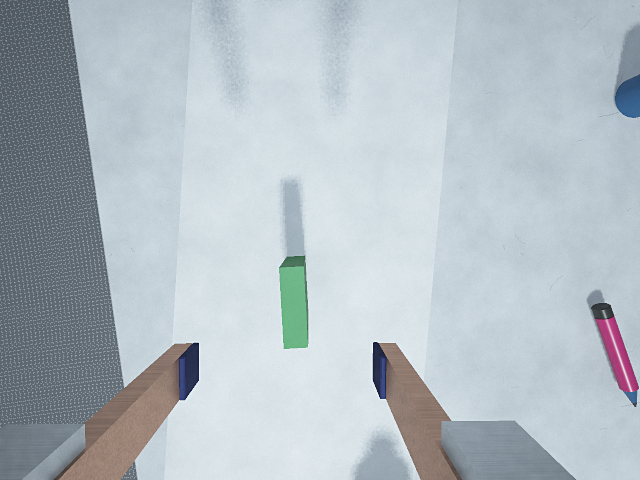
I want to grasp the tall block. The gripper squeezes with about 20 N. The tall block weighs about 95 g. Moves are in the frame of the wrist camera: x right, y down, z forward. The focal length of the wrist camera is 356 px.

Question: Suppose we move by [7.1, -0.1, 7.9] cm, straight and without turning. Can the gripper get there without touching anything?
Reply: Yes

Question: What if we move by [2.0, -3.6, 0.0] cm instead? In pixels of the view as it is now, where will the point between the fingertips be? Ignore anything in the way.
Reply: [332, 278]

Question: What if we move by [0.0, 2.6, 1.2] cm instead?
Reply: [288, 406]
